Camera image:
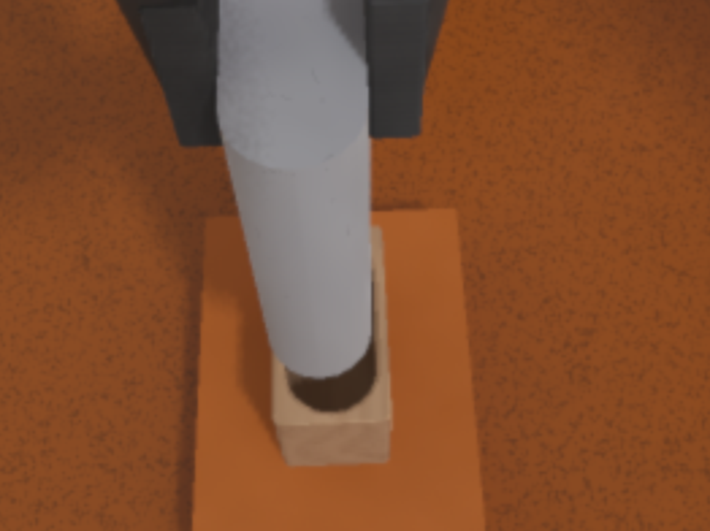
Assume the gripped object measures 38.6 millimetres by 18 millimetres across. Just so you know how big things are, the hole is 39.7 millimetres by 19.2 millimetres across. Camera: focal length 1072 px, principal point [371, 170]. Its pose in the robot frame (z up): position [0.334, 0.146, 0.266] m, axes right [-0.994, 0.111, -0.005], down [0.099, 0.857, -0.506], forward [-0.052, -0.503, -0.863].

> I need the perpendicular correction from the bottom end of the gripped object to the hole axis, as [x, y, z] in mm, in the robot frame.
[-1.2, -6.7, 0.0]
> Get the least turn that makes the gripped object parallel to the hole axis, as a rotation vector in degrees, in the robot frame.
[0, 0, 0]
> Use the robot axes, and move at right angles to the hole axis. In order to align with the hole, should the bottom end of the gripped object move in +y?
No
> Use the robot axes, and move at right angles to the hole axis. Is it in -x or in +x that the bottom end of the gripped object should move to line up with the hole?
-x
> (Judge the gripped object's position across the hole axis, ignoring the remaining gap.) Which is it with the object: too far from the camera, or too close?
Too close to the camera, 6.7 mm.
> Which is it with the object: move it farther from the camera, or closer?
Move it farther from the camera, 6.7 mm.
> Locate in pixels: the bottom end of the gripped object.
[318, 274]
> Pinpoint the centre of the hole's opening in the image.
[329, 319]
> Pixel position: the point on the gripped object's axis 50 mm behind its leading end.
[301, 121]
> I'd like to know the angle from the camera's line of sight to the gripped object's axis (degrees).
25.3°
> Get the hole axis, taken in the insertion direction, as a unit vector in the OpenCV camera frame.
[0.01, 0.51, 0.86]
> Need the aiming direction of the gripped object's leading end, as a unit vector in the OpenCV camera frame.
[0.01, 0.51, 0.86]
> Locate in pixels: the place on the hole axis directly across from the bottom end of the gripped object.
[322, 240]
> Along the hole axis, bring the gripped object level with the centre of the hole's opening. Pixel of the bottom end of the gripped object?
[326, 350]
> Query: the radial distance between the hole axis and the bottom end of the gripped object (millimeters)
6.9 mm
